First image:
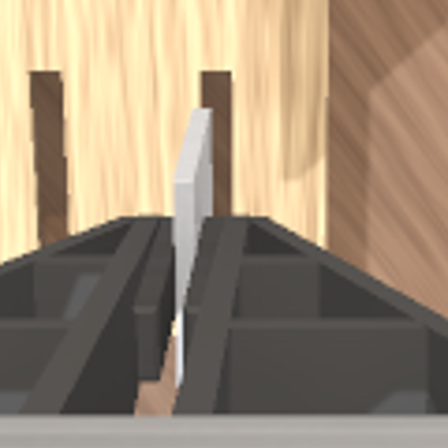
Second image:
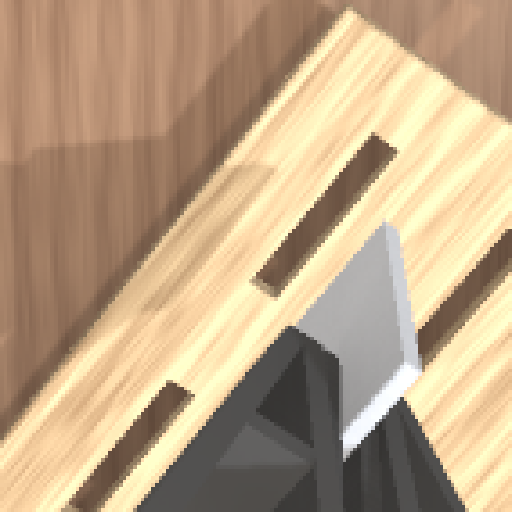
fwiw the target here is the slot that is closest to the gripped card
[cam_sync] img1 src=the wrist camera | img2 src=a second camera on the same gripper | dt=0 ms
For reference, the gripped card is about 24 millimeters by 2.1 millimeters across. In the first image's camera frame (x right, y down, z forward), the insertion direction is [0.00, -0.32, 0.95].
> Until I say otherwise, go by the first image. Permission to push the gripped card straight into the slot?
Yes. It's lined up and straight, so guide it straight in.
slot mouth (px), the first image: (217, 167)
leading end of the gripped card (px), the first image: (203, 205)
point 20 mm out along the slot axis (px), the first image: (209, 211)
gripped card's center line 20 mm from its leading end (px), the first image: (193, 256)
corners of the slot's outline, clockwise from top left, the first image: (198, 70), (232, 70), (234, 261), (202, 261)
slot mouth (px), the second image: (323, 218)
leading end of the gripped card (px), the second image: (327, 299)
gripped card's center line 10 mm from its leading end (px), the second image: (329, 342)
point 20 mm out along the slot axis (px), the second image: (327, 289)
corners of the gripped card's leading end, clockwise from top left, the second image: (383, 219), (398, 229), (272, 376), (258, 367)
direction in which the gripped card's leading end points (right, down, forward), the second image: [-0.03, -0.34, 0.94]
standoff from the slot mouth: 20.4 mm
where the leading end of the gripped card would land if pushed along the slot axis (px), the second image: (322, 225)
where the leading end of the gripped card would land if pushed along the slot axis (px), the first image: (212, 161)
